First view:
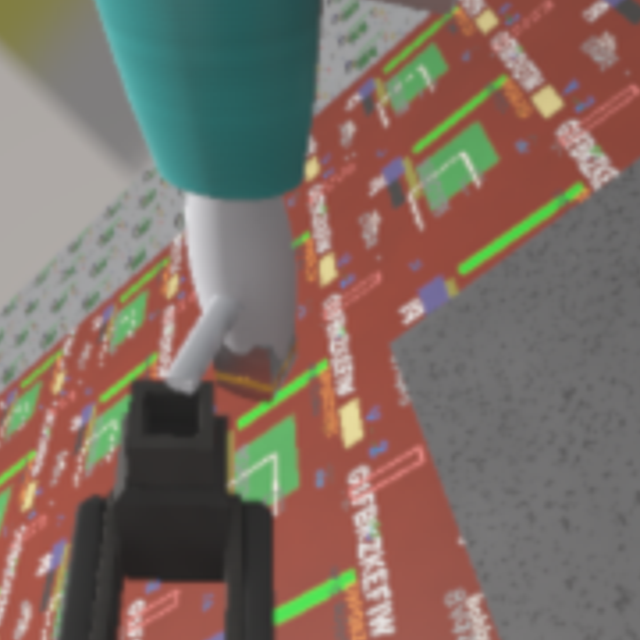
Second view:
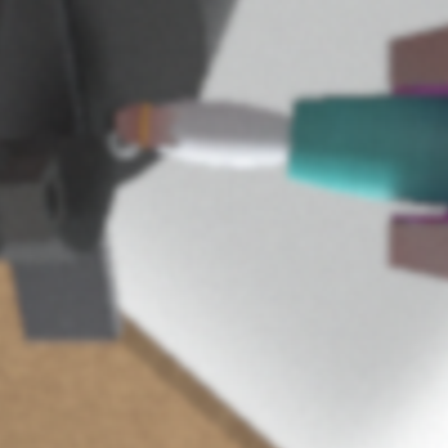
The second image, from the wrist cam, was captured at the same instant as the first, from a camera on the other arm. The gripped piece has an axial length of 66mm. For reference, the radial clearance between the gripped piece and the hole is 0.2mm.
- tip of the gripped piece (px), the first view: (260, 388)
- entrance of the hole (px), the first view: (171, 413)
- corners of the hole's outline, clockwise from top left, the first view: (145, 390), (200, 392), (198, 436), (141, 434)
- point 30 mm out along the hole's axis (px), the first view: (154, 107)
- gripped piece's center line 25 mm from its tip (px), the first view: (219, 97)
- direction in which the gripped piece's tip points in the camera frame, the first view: [0.14, 0.57, 0.81]
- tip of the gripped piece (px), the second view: (118, 123)
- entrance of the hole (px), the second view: (52, 198)
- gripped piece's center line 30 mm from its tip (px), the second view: (372, 145)
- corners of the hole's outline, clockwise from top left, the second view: (54, 170), (60, 207), (51, 227), (44, 189)
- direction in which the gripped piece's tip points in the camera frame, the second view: [-0.97, -0.09, 0.22]
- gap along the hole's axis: 8.3 mm
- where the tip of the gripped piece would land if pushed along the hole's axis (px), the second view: (50, 127)
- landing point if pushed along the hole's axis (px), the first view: (255, 450)
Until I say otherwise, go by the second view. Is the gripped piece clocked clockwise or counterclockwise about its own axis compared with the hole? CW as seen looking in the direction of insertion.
clockwise
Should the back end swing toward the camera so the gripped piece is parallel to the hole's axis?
yes
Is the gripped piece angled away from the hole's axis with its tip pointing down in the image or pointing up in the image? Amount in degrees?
up, 7.5°
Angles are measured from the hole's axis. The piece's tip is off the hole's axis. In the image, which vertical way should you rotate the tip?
Down
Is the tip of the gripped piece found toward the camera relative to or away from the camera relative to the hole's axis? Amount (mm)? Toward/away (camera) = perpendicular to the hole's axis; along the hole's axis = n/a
away, 0.3 mm
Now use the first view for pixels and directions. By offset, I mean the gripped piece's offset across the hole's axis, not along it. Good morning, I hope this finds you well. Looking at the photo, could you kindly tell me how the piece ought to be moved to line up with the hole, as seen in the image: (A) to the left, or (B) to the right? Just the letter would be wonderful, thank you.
A
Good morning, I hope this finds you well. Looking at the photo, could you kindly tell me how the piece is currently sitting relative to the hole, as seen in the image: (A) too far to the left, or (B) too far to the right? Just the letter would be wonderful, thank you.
B
